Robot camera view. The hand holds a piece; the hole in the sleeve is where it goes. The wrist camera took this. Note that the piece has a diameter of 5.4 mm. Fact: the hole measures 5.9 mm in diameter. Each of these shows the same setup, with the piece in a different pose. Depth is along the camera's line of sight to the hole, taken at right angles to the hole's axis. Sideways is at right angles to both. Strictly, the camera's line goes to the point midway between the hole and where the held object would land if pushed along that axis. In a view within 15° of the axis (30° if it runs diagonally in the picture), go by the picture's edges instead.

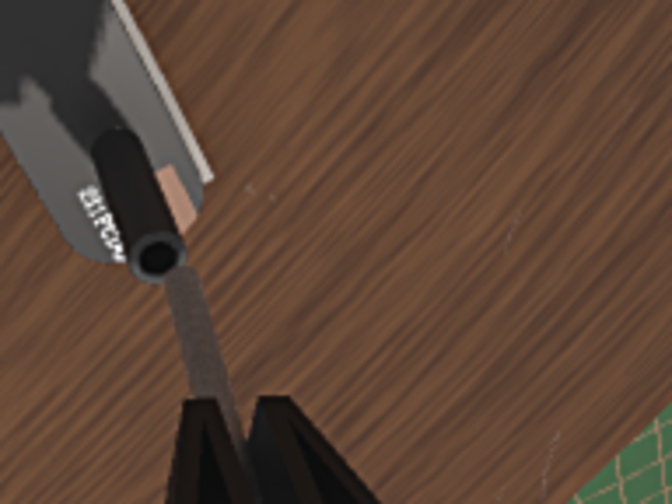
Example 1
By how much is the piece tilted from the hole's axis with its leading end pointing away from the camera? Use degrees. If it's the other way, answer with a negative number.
-7.5
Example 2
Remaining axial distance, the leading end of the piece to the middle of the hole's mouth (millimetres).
5.5 mm

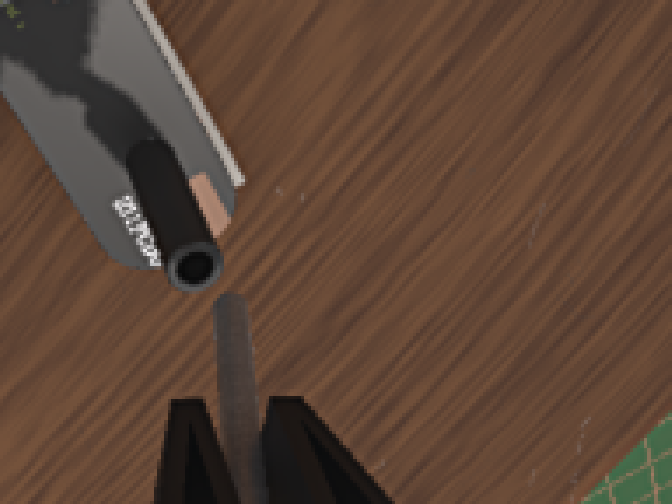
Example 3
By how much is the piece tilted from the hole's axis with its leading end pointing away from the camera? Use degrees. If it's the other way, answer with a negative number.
5.5
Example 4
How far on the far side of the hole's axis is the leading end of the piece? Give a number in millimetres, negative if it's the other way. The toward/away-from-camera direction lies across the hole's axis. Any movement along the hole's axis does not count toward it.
2.5
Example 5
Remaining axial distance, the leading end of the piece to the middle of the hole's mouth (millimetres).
8.8 mm

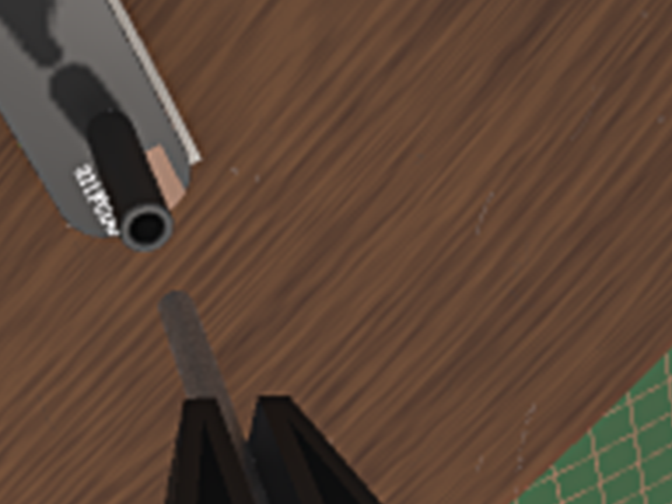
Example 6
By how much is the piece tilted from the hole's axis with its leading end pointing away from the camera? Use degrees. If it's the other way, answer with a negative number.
0.1
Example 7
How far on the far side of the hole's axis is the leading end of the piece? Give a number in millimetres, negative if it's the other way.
-0.1
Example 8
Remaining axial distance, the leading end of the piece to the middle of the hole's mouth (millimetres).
21.9 mm

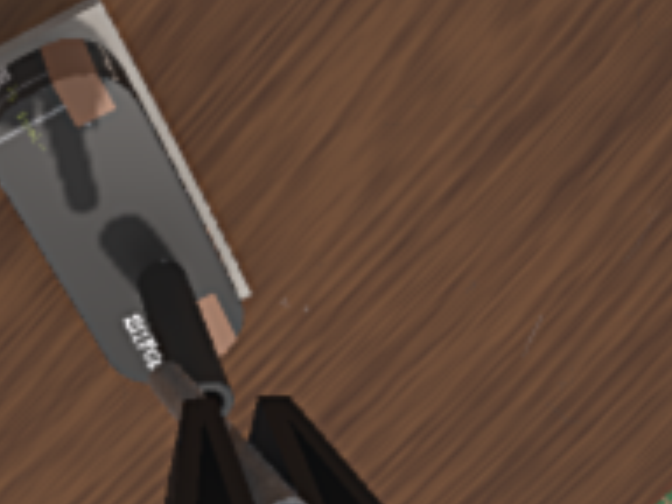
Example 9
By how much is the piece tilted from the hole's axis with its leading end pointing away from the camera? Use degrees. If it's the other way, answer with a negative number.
19.6
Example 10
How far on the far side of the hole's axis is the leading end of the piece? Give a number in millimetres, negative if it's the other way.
-8.9
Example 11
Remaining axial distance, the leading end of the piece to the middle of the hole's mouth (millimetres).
1.0 mm

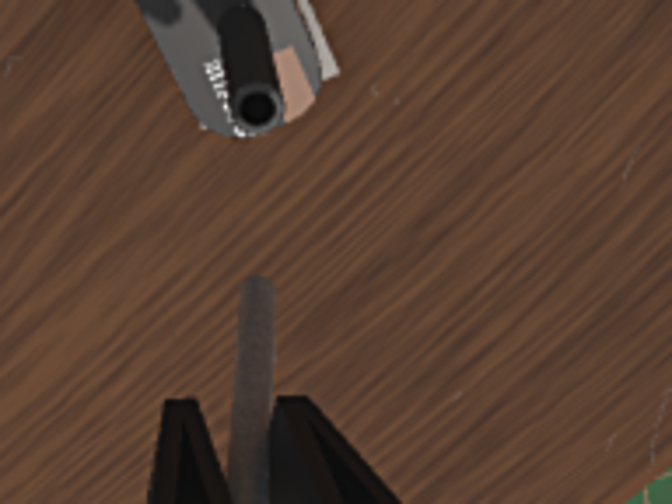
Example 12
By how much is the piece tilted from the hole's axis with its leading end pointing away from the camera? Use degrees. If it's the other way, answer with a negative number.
-3.7
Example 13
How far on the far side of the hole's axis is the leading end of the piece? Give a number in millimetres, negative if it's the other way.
14.6
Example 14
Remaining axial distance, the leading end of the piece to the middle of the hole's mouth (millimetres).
29.3 mm

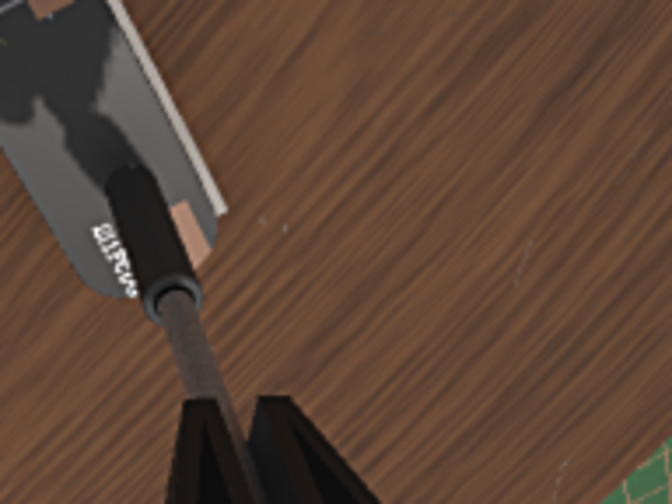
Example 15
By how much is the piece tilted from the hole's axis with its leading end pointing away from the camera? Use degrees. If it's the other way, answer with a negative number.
0.0
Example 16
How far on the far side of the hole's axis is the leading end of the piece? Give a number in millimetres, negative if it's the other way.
0.0
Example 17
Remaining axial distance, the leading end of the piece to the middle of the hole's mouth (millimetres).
0.4 mm

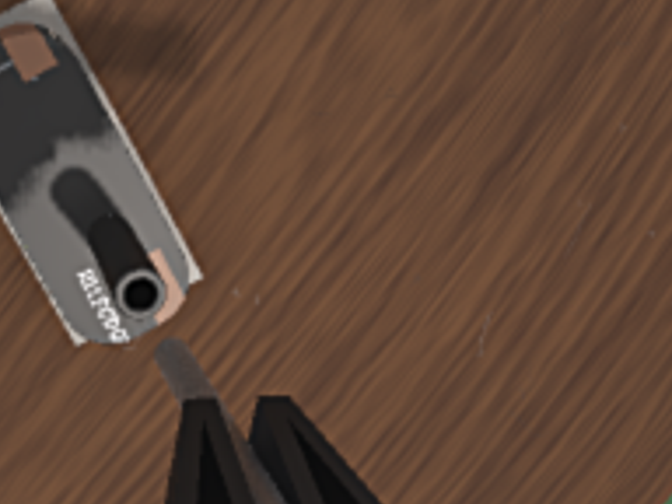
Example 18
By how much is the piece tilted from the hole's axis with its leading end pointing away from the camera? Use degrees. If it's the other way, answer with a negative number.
-1.0
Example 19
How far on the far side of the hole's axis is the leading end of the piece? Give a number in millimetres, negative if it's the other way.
-0.1
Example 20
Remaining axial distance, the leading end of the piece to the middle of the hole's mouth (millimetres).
27.0 mm

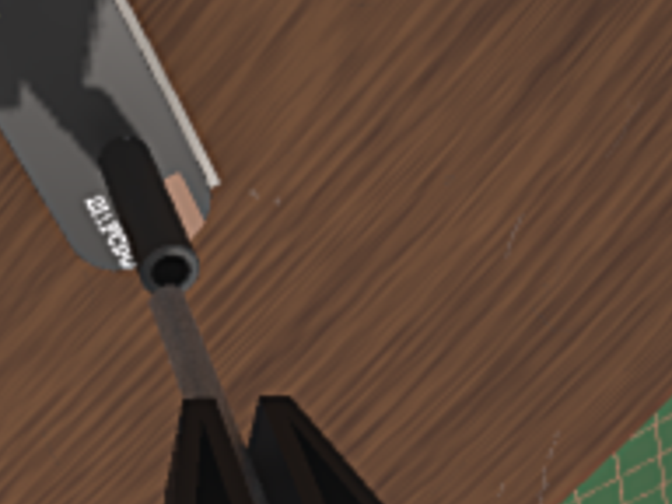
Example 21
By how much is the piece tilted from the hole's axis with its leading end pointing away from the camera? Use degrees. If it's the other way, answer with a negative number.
-1.1
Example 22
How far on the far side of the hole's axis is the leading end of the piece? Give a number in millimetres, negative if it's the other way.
1.8
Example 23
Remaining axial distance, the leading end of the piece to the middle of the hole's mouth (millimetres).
3.1 mm
